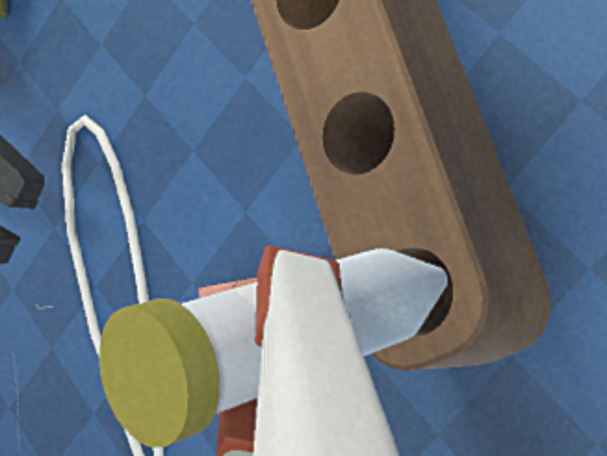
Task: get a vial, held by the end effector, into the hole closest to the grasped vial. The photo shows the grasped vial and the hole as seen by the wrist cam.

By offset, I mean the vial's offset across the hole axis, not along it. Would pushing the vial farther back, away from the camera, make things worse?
No

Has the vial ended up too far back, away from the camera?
No

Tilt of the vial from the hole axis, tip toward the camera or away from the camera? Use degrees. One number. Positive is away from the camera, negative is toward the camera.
-10

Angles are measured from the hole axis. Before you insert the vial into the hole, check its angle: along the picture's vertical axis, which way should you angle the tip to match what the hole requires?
Down

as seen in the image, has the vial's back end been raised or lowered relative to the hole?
it's been lowered.

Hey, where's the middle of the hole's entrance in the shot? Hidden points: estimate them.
(412, 291)

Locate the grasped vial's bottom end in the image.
(438, 278)

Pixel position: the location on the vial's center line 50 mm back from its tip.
(246, 342)

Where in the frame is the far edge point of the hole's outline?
(374, 289)

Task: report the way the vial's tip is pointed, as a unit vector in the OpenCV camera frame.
[0.70, -0.13, 0.70]

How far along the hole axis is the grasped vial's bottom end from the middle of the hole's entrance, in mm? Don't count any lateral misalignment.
8 mm

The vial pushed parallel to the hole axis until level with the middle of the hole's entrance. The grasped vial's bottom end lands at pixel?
(456, 279)

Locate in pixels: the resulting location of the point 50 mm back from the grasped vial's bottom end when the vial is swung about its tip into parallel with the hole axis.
(287, 267)

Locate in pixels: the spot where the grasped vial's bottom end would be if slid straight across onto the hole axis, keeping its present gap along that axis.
(393, 290)
